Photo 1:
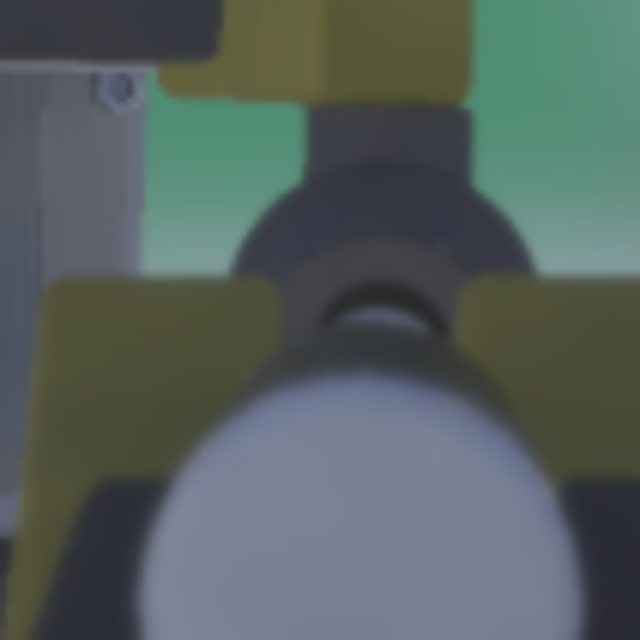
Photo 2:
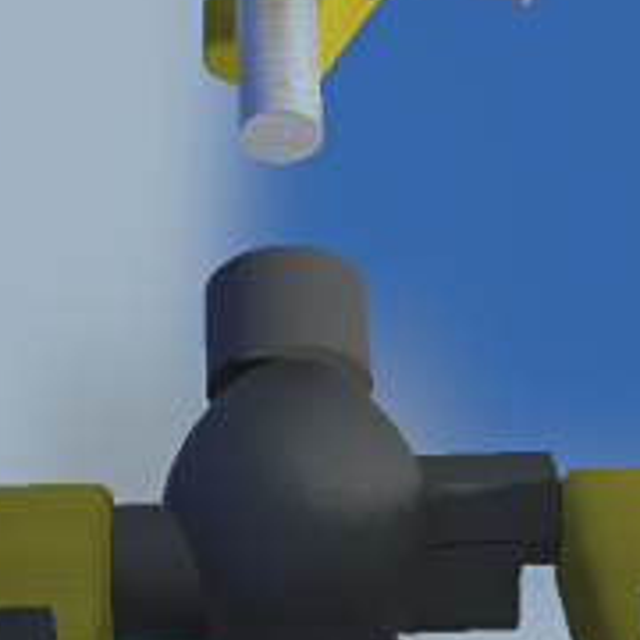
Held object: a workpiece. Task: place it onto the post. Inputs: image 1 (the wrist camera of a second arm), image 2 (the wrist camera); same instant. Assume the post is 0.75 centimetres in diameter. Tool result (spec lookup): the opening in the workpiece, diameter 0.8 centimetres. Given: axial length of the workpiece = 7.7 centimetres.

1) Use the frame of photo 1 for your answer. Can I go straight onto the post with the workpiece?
Yes. It's lined up and straight, so push it straight on.
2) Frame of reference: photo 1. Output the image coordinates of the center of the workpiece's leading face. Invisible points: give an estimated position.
(382, 350)
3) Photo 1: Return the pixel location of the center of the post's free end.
(378, 383)
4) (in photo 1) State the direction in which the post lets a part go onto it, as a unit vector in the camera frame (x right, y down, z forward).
[-0.05, -0.04, -1.00]
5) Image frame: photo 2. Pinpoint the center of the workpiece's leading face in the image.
(285, 289)
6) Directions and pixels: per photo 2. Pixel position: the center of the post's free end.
(281, 137)
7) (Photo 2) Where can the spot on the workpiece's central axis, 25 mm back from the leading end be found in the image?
(297, 565)
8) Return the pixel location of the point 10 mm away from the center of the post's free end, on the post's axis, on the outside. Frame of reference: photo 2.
(284, 227)
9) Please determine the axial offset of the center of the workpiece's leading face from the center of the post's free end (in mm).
16.3 mm
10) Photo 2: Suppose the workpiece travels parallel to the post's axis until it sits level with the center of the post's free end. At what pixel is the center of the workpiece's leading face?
(279, 137)
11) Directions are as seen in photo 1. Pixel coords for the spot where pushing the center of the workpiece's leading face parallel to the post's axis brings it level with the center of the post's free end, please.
(379, 379)
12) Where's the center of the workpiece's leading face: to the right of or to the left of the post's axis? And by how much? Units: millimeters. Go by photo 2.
left, 0.2 mm
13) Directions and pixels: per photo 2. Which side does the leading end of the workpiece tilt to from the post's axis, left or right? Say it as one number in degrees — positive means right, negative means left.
0
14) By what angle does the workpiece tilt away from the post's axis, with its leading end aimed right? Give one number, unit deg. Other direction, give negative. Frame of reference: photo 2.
0
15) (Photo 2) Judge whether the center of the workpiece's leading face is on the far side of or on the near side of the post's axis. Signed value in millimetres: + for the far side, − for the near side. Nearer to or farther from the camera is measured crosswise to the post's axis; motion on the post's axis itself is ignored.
0.1
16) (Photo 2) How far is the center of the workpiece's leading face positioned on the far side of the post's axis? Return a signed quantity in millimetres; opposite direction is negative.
0.1
